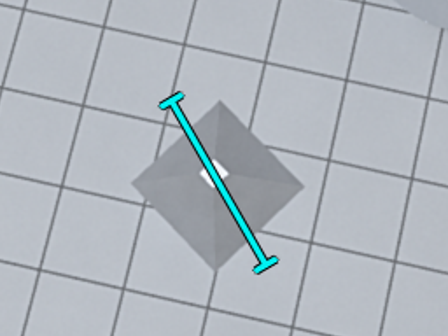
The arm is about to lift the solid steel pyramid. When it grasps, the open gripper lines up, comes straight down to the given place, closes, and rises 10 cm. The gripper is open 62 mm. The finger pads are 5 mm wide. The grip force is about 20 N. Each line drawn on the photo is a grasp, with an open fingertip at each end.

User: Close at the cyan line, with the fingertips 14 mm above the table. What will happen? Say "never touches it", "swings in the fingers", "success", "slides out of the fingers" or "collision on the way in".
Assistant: slides out of the fingers
